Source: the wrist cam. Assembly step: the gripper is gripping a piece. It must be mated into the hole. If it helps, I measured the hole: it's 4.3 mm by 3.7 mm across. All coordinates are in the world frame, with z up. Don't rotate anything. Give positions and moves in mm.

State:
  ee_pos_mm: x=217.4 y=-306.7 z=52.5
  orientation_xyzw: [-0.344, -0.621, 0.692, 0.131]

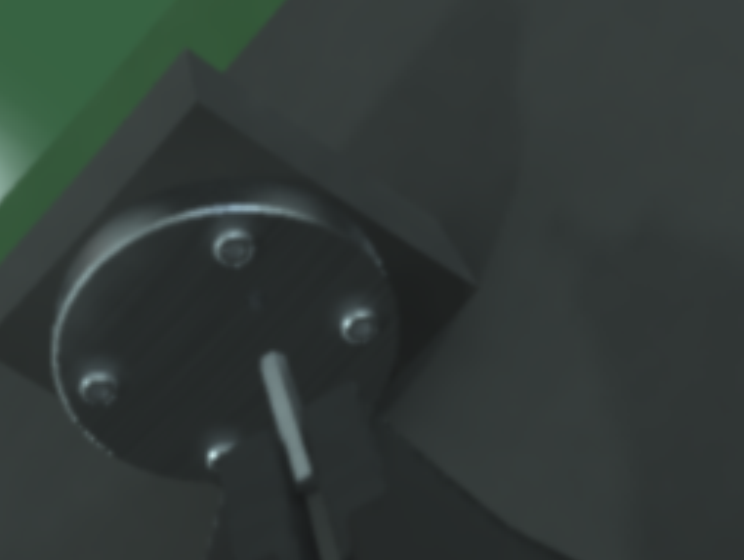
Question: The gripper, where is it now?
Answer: x=217.4 y=-306.7 z=52.5

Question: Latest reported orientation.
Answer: [-0.344, -0.621, 0.692, 0.131]
